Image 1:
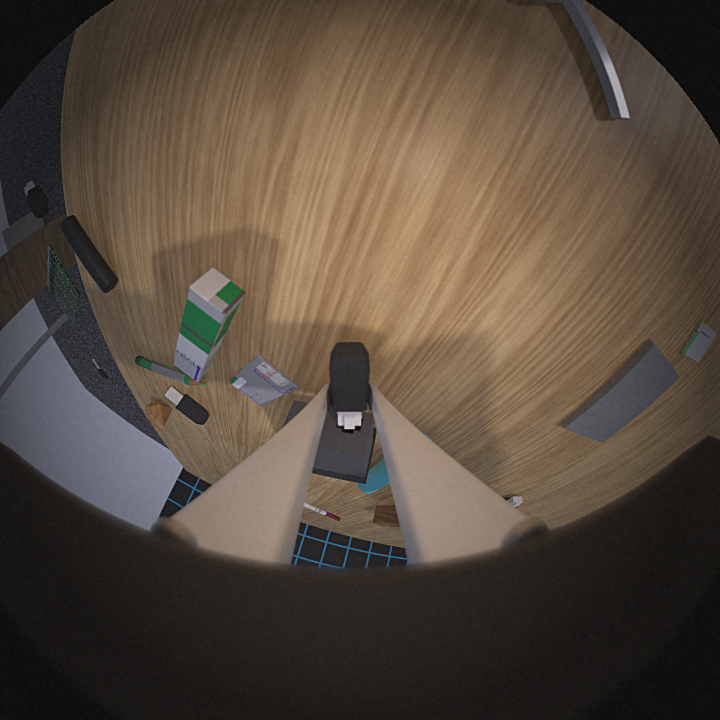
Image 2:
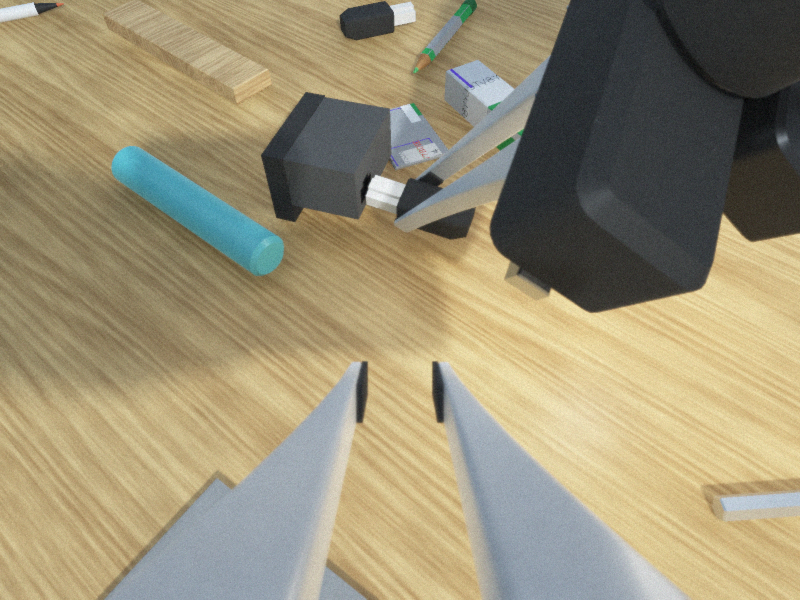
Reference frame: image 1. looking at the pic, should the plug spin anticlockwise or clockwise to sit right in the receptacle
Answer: clockwise
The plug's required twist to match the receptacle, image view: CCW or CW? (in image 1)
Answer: CW
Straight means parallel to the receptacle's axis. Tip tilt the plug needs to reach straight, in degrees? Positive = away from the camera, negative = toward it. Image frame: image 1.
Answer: +5°
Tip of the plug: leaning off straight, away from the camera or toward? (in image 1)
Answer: Toward
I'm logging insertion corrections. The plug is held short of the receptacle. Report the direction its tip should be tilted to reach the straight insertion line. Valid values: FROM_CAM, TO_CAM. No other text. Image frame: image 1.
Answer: FROM_CAM
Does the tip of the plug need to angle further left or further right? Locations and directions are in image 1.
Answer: Further right
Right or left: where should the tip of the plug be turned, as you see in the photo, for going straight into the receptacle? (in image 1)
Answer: right
